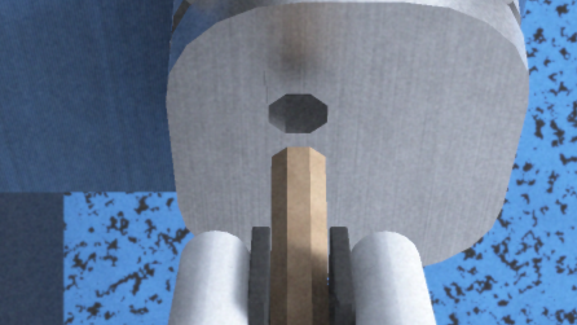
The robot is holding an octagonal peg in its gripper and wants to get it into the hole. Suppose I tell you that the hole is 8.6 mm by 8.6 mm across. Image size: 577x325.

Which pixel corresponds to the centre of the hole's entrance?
(297,114)
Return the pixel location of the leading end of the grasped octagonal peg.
(298,163)
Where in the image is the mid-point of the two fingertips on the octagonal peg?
(299,299)
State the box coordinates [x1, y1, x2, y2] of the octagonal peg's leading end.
[271, 146, 325, 180]
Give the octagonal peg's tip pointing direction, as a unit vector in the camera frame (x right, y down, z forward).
[0.01, -0.83, 0.56]
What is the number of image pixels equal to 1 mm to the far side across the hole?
4.6
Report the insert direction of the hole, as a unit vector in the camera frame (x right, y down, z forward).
[0.01, -0.83, 0.56]
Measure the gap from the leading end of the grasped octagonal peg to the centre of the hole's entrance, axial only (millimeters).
9.0
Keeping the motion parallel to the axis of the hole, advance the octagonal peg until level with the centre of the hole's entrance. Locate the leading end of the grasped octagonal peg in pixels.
(297,115)
